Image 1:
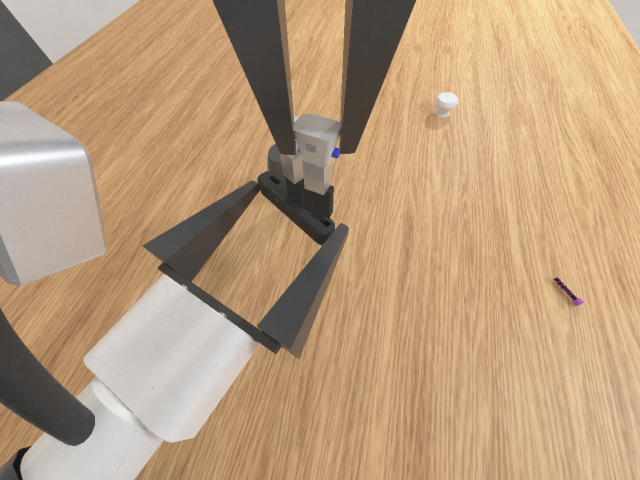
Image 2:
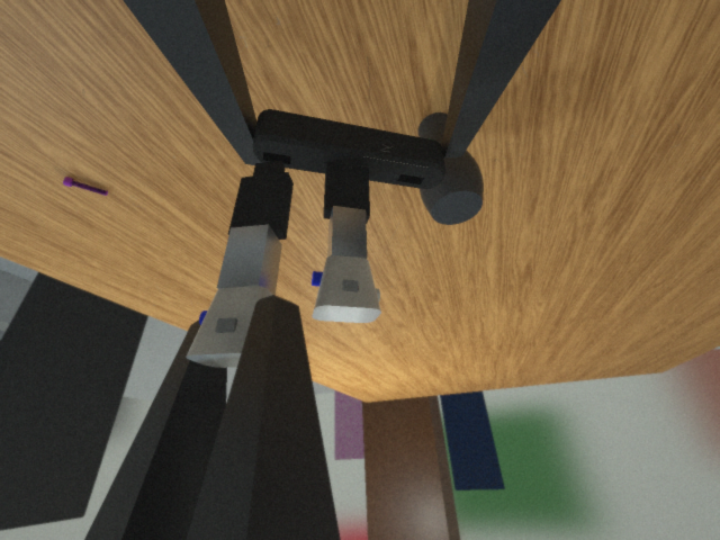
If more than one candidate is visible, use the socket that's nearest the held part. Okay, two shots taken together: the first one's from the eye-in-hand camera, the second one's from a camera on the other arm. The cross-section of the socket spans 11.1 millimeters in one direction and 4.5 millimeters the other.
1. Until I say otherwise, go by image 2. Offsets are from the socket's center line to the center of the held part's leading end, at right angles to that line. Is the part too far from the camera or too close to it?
Too close to the camera, by 5.5 mm.
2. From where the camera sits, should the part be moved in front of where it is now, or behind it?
behind
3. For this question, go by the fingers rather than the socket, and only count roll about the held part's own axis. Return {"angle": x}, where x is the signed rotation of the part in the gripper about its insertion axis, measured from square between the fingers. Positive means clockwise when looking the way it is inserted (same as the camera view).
{"angle": 26}
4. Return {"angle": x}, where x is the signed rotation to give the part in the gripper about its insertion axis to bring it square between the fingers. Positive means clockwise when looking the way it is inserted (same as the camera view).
{"angle": -26}
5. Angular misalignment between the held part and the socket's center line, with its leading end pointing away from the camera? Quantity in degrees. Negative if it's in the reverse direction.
1
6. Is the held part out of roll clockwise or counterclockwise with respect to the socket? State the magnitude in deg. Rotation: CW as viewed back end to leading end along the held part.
22 deg counterclockwise
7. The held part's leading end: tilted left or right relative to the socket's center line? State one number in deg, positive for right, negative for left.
1
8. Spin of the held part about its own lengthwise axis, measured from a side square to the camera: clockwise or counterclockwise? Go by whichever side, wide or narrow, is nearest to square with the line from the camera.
Counterclockwise
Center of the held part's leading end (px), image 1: (319, 217)
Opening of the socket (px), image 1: (323, 221)
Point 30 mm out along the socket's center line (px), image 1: (324, 192)
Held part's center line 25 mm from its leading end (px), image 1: (318, 193)
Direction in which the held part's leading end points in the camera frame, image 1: [0.01, 0.53, 0.85]
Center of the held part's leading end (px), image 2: (270, 165)
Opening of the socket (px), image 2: (276, 158)
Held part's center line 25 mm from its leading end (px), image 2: (260, 218)
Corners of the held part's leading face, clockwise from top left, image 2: (256, 163), (281, 160), (284, 167), (260, 170)
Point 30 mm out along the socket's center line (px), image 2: (268, 218)
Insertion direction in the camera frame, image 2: [-0.02, -0.89, 0.46]
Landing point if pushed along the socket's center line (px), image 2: (273, 146)
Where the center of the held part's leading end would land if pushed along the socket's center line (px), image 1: (319, 226)
